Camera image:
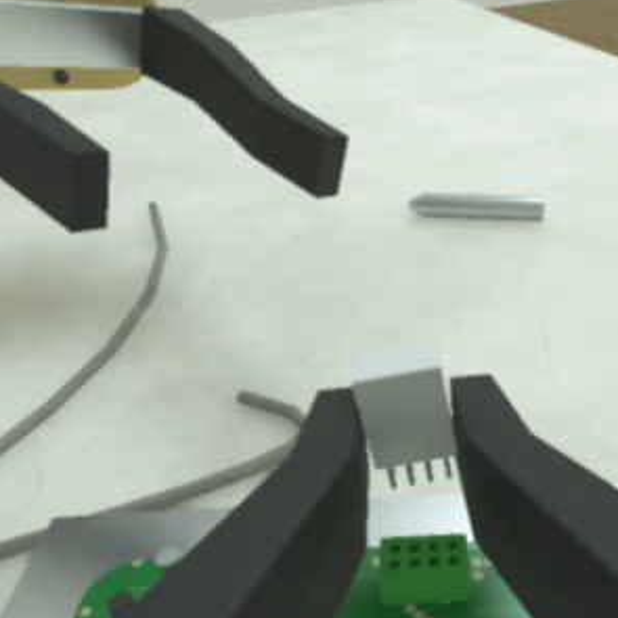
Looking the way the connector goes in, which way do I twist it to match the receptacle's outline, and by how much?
Clockwise, 4°
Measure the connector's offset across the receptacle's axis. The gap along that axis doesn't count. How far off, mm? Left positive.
-1 mm
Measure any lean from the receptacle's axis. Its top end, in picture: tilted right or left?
left
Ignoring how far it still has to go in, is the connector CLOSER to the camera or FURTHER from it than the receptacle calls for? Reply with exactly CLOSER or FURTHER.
FURTHER
